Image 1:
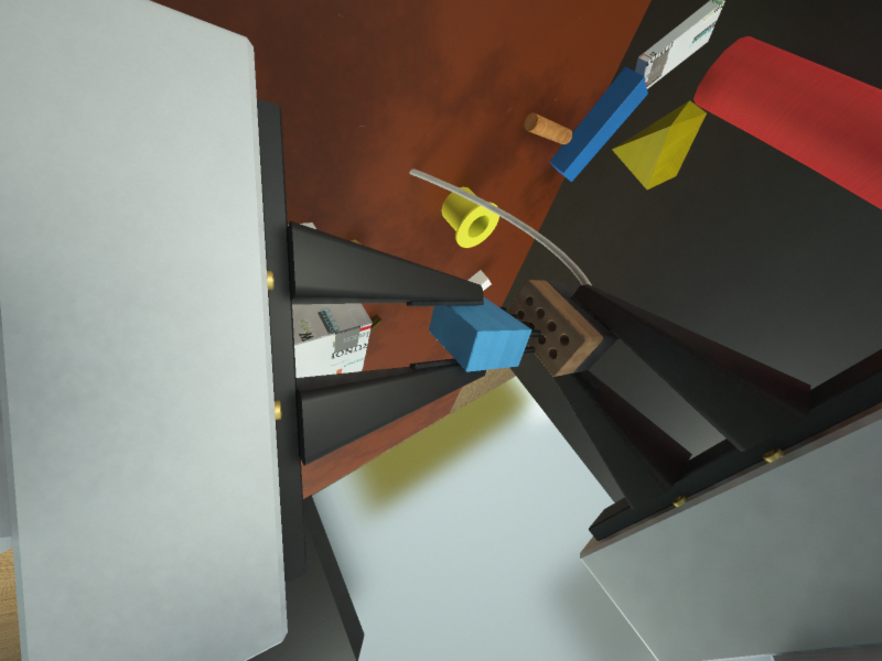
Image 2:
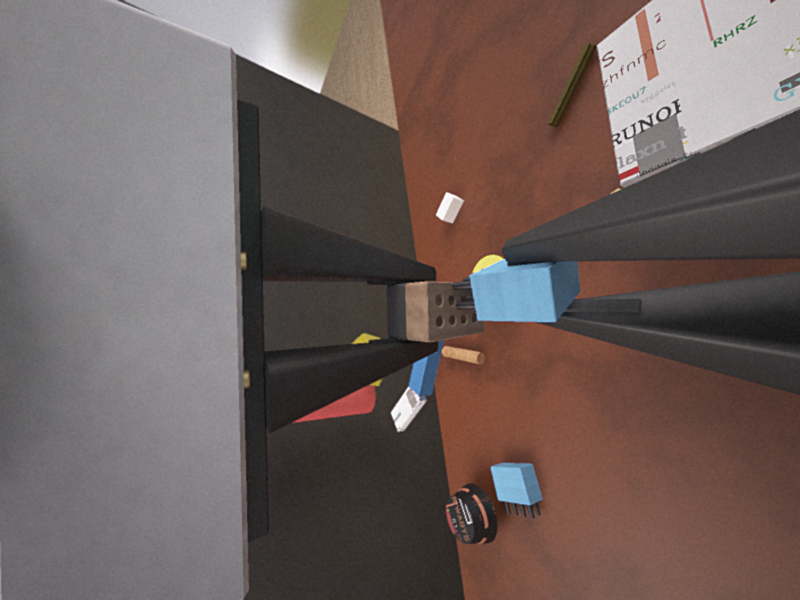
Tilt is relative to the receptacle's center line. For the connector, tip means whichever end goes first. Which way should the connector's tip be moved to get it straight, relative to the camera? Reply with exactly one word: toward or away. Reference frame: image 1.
away
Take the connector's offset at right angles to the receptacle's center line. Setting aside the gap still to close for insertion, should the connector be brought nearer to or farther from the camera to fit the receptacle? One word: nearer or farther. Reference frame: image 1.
nearer
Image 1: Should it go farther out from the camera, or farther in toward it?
Farther in toward the camera, 12.1 mm.
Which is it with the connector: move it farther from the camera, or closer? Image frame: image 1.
Move it closer to the camera, 12.1 mm.
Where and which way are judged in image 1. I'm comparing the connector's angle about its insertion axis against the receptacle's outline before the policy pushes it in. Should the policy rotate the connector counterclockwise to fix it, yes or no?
No.
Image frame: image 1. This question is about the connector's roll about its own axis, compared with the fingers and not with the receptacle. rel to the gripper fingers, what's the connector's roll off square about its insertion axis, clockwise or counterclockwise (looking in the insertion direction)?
clockwise
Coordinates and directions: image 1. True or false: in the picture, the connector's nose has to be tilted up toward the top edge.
True
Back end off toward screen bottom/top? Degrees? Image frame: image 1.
Toward screen top, 2°
